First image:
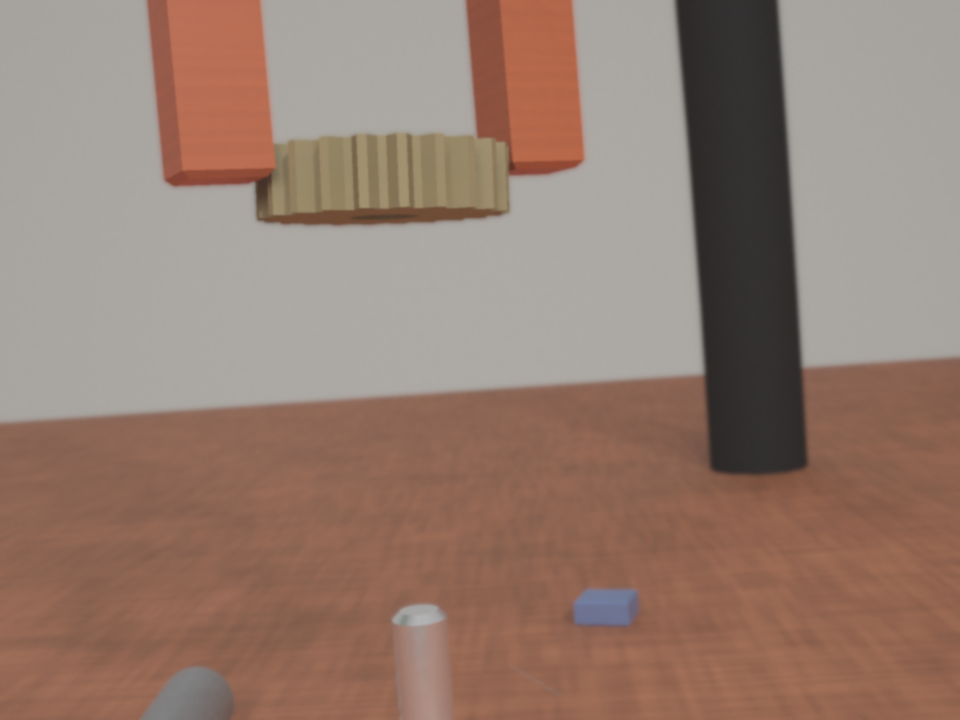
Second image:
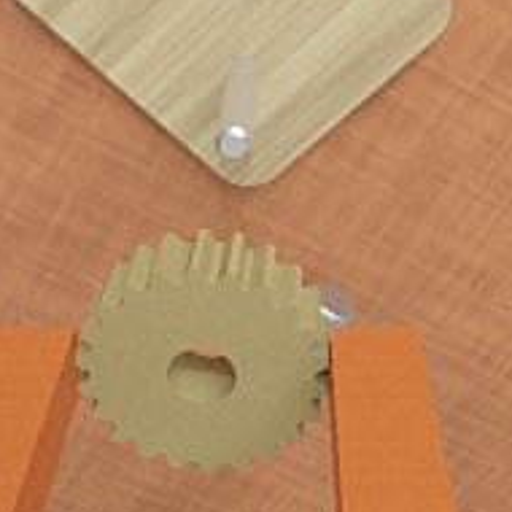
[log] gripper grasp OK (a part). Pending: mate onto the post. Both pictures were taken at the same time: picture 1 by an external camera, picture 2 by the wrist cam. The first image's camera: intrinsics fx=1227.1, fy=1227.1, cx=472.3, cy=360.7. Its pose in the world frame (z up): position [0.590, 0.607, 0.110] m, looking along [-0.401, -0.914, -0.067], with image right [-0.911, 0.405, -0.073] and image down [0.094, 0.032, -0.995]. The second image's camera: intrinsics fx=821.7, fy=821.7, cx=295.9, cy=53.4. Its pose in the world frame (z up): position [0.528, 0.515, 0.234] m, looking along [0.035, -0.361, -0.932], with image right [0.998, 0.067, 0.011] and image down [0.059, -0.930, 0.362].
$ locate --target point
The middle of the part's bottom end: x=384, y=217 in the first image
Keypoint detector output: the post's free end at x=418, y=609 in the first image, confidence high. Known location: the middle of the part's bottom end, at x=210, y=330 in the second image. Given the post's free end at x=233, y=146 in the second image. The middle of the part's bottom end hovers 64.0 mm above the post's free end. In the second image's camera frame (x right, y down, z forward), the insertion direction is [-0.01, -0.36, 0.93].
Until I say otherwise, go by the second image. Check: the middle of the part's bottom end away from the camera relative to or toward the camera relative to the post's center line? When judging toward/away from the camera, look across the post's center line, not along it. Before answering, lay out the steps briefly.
The second image: leading end at x=210, y=330, post at x=233, y=146
The first image: leading end at x=384, y=217, post at x=418, y=609
Let g be the gap along the axis, d the offset away from the second image's camera, and s the offset to the right in the second image
s ≈ 0.2 mm
In the second image it looks 31.4 mm out along the axis: 0.47 g + 0.88 d = 31.4
In the first image it looks 62.2 mm out along the axis: 0.97 g + 0.25 d - 0.07 s = 62.2
Solving: g = 63.7 mm, d = 1.7 mm
So: away
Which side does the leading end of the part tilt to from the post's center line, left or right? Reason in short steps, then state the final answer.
Leading end at x=210, y=330
10 mm back along its center line: x=202, y=373
If it were straight, that would be at x=205, y=373
The difference has a component of 2.6 px left
At about 6.31 px/mm, that's 2.6 / 6.31 = 0.4 mm
Its rear end leans asin(0.4 / 10) = 2° that way, so its leading end points right
So: right
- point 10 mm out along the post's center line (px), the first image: x=414, y=549
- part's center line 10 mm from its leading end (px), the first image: x=381, y=154
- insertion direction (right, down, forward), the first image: [0.07, 1.00, 0.07]
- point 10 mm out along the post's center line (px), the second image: x=230, y=166
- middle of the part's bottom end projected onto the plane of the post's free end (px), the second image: x=233, y=152
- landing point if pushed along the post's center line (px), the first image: x=414, y=607
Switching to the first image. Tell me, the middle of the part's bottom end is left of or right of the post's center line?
left
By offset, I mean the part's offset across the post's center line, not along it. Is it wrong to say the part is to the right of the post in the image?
Yes
